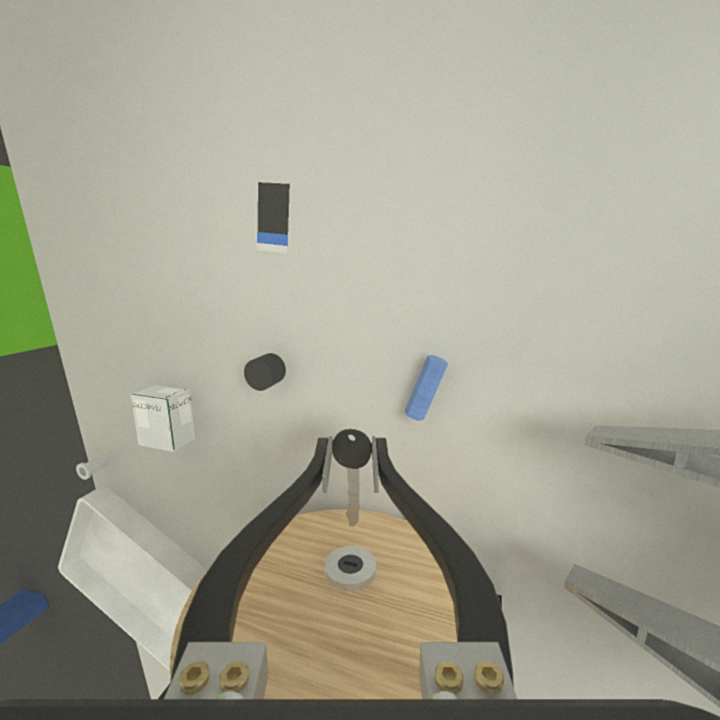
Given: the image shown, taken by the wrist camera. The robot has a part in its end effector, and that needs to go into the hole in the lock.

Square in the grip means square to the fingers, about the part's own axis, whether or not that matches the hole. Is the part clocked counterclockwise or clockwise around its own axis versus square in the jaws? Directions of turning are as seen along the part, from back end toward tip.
clockwise

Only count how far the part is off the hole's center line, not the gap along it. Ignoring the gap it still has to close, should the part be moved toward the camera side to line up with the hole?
Yes

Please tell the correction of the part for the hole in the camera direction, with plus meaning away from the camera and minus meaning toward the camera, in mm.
-1.5 mm

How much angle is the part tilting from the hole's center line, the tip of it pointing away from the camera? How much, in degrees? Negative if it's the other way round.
-1
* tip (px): [351, 525]
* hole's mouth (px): [350, 563]
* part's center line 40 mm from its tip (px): [351, 449]
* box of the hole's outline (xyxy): [342, 560, 358, 567]
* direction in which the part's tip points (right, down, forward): [-0.01, 0.97, 0.24]
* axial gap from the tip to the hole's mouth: 21.1 mm
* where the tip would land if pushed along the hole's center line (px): [351, 561]
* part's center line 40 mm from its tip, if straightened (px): [351, 450]
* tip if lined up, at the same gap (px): [350, 527]
